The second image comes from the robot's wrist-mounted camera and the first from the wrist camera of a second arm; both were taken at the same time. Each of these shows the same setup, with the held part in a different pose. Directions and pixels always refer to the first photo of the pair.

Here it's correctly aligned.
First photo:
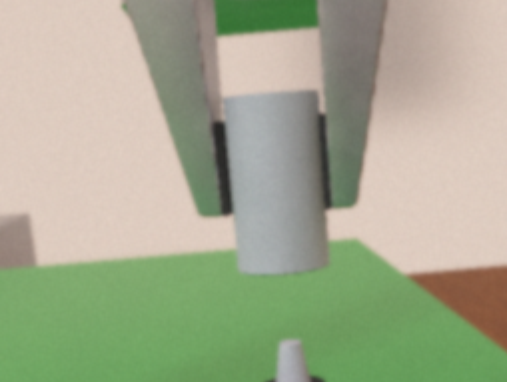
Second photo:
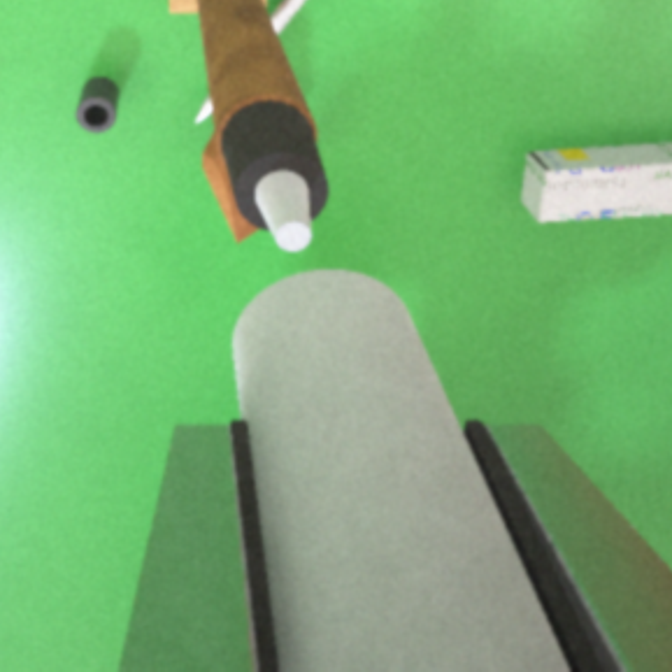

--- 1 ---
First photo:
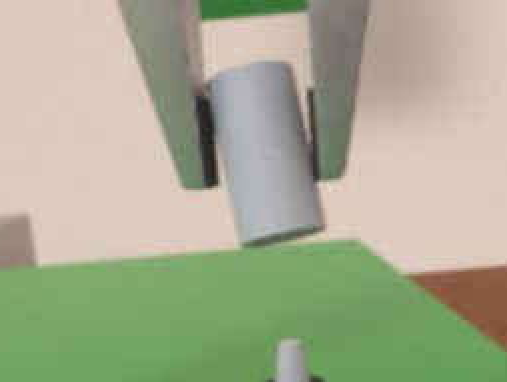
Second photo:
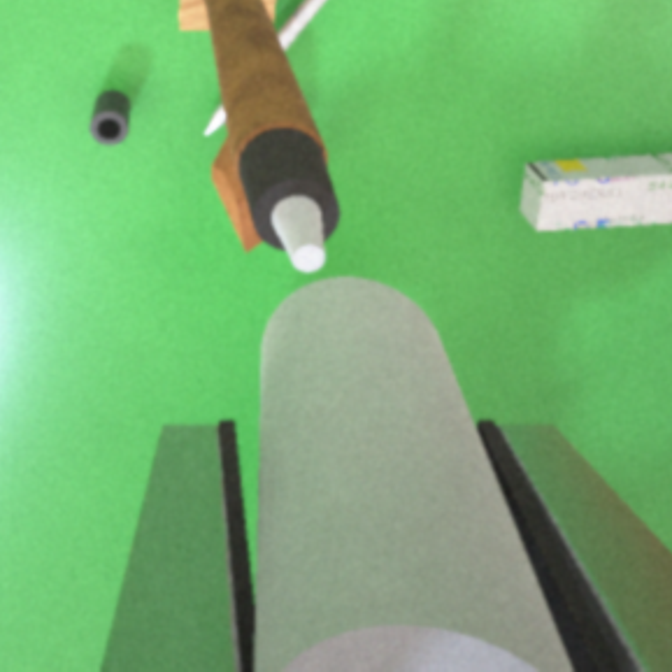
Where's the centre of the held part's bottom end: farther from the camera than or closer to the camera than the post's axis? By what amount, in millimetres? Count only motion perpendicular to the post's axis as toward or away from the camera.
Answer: Farther, 5.6 mm

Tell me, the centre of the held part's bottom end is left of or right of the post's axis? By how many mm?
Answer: Right, 0.4 mm
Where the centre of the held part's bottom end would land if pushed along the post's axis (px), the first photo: (291, 336)
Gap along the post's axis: 21.6 mm
